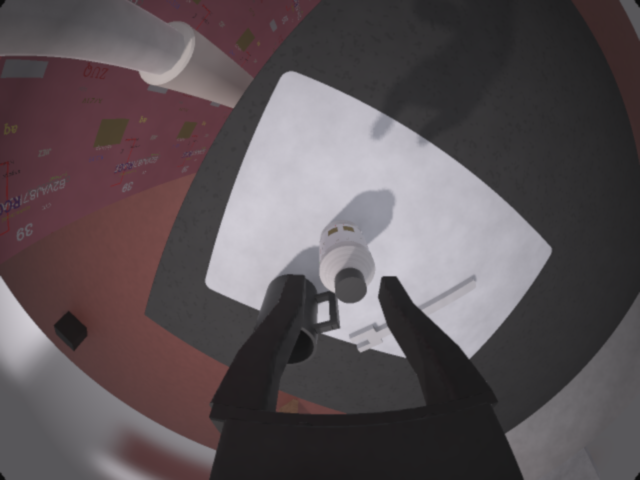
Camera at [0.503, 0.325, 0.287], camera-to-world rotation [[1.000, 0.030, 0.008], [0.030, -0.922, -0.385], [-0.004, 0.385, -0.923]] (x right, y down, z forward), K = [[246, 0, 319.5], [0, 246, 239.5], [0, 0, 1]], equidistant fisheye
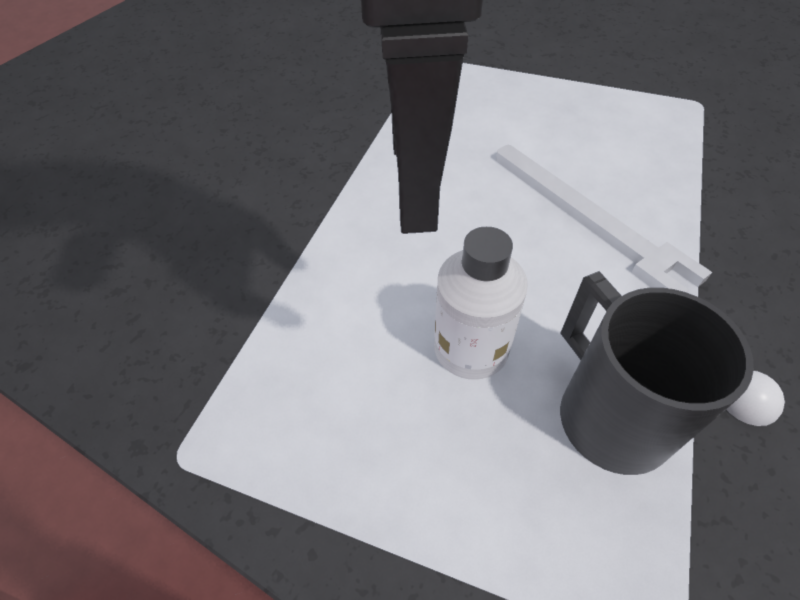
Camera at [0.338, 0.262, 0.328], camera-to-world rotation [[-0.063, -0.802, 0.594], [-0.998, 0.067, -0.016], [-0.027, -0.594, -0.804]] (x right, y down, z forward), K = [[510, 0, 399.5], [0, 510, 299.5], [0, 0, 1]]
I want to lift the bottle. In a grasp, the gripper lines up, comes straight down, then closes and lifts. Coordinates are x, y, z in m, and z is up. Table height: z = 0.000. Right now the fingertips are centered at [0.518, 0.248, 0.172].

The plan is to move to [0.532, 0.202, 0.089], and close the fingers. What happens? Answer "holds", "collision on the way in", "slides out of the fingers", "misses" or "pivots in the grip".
holds

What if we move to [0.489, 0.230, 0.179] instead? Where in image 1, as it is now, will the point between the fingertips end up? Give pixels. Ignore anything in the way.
[290, 318]

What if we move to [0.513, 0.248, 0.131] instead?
[331, 255]

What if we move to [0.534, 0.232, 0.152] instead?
[362, 291]

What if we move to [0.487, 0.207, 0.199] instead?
[285, 369]
